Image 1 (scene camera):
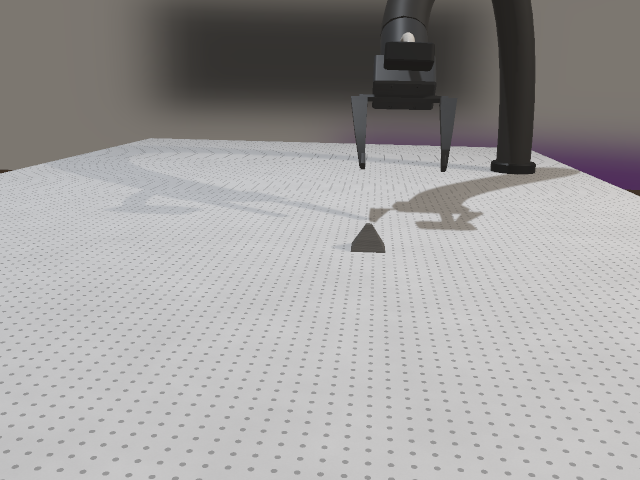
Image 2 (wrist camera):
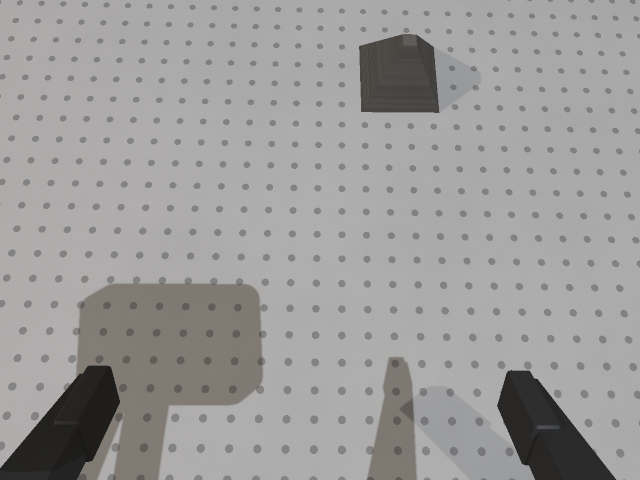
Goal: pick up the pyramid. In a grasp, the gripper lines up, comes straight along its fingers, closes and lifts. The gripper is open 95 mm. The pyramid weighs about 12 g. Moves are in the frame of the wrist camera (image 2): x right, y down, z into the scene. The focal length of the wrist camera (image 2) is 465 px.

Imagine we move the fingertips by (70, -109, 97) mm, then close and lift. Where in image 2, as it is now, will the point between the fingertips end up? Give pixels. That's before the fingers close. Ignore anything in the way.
(468, 79)

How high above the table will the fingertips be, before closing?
8 mm

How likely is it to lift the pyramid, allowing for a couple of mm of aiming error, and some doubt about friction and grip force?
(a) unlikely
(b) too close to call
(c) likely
a

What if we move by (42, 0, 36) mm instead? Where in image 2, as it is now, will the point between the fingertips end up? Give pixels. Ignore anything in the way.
(442, 351)

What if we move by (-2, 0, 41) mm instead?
(305, 347)
